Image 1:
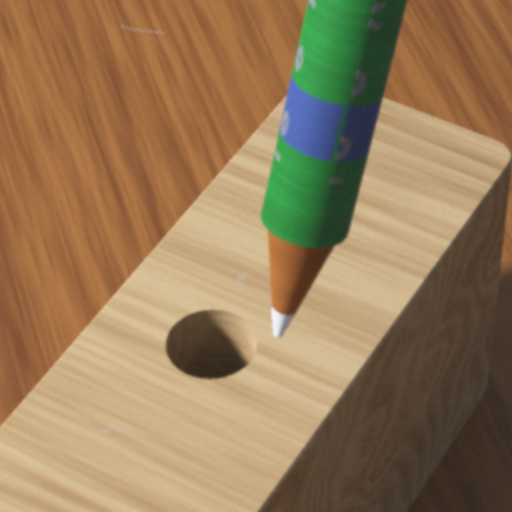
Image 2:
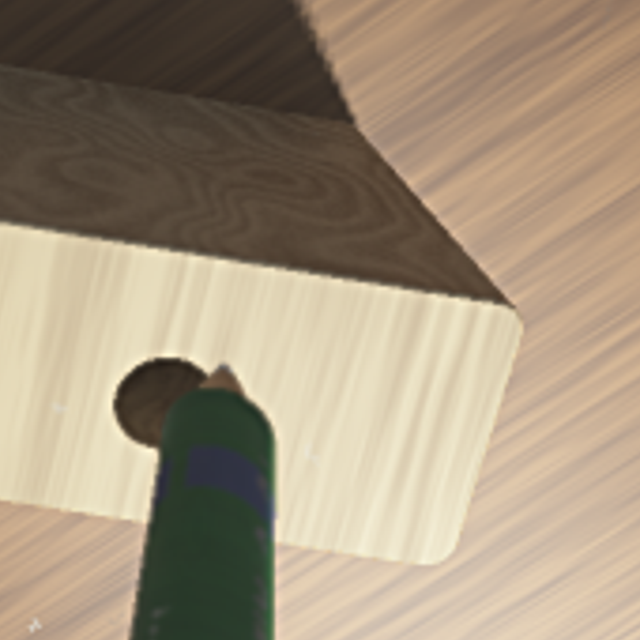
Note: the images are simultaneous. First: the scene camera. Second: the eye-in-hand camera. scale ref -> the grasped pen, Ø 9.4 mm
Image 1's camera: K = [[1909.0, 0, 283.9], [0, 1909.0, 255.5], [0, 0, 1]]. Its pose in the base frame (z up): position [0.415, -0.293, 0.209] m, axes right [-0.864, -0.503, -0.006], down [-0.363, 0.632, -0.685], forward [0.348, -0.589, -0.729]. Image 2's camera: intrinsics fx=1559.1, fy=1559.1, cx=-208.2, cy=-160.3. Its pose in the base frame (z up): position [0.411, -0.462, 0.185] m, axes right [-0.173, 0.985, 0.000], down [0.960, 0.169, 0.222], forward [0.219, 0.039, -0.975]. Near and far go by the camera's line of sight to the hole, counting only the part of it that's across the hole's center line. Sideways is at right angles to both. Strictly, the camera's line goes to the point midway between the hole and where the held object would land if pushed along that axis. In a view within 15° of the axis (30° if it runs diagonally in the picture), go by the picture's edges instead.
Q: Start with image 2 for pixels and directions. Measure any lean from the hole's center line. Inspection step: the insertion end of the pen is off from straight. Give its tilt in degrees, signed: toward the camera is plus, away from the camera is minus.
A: -13°

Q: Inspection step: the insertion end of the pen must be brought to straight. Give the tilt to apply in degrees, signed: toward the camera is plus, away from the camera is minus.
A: 13°

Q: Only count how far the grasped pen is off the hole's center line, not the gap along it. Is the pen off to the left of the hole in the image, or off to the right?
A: It's off to the right.

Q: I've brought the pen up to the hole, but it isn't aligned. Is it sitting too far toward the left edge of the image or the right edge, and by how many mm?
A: The right edge, 6.7 mm

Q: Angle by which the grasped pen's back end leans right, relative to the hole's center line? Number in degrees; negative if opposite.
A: -13

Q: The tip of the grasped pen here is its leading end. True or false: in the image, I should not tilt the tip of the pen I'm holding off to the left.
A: False

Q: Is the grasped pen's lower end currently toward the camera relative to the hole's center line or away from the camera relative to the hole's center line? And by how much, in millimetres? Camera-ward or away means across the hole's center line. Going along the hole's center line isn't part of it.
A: toward, 7.2 mm

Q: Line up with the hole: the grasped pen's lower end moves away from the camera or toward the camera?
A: away

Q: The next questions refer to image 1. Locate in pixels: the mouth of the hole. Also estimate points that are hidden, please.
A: [211, 343]

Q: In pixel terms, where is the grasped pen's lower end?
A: [278, 334]

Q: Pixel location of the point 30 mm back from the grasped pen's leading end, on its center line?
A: [336, 91]

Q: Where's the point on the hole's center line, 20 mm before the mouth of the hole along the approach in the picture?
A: [204, 220]

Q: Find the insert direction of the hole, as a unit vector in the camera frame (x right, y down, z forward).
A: [0.01, 0.68, 0.73]

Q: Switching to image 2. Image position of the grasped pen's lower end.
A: [225, 367]

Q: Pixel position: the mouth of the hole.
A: [164, 403]

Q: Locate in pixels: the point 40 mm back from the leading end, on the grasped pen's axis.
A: [203, 615]

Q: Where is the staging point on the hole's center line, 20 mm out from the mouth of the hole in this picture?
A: [217, 533]

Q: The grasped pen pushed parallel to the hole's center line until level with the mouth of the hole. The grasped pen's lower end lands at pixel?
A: [201, 319]

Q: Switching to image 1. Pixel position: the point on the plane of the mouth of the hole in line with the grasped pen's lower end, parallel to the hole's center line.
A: [278, 385]

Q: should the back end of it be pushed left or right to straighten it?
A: left

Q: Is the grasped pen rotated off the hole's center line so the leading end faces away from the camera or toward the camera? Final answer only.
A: toward

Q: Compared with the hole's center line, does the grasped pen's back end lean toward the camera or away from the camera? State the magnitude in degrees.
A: away, 14°
